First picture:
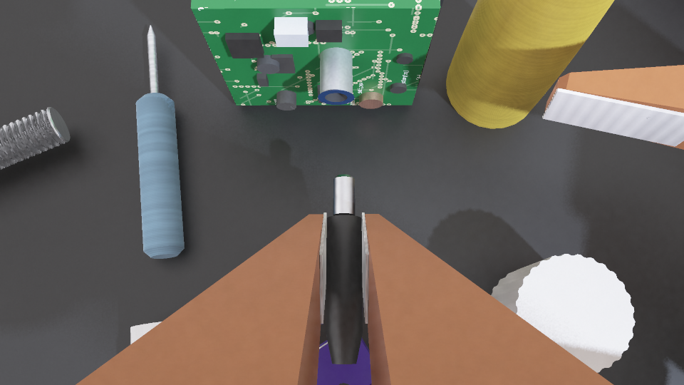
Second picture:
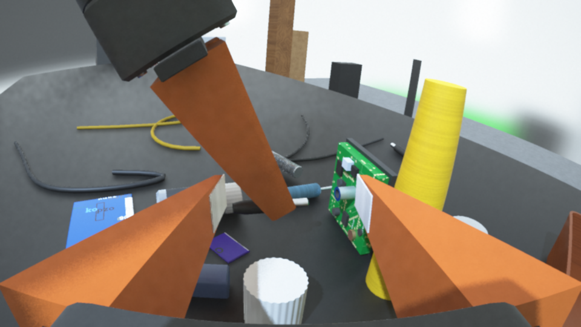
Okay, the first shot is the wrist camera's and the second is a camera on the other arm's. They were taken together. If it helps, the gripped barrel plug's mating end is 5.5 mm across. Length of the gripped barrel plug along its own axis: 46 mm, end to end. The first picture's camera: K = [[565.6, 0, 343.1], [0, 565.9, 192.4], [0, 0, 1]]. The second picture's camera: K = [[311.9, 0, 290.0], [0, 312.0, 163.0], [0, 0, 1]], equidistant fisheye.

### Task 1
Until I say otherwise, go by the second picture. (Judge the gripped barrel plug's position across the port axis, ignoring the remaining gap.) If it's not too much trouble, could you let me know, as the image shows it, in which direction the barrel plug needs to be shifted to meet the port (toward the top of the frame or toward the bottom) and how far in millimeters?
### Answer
Toward the top of the frame, 3.5 mm

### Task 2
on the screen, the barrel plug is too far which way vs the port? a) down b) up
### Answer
a
